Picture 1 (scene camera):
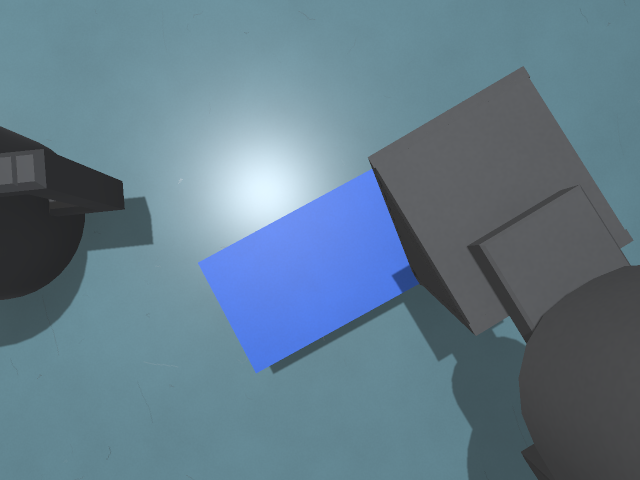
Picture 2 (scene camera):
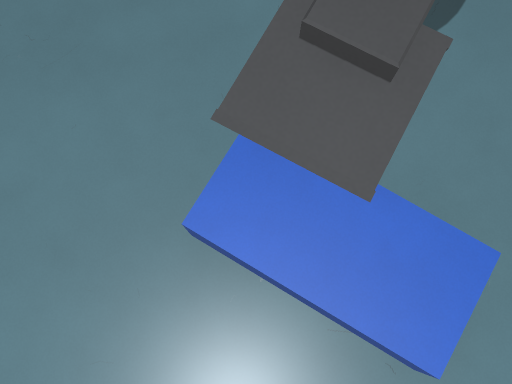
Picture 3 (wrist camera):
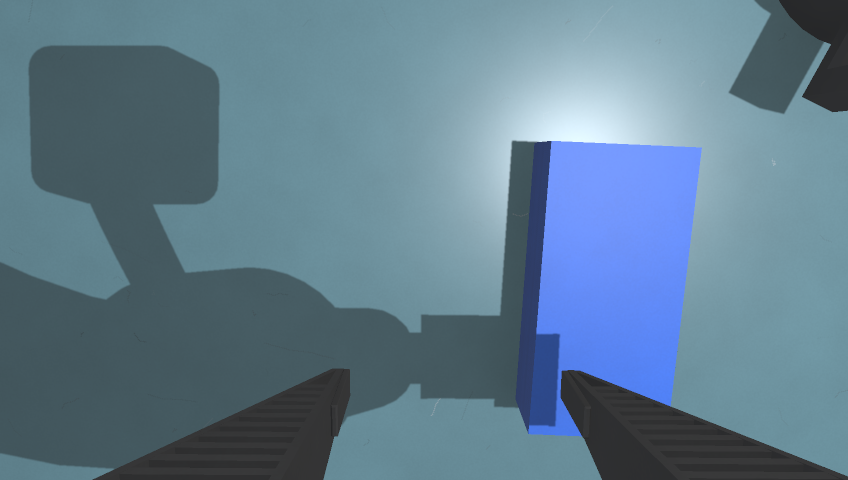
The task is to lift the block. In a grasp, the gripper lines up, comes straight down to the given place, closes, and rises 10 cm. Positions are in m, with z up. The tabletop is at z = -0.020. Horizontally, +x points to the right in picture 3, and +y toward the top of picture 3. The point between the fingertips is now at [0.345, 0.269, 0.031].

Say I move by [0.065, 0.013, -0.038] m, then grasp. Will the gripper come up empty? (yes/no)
yes

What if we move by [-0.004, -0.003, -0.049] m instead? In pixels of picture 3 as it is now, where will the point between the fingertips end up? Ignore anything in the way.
[437, 337]

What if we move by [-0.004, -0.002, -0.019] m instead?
[441, 363]
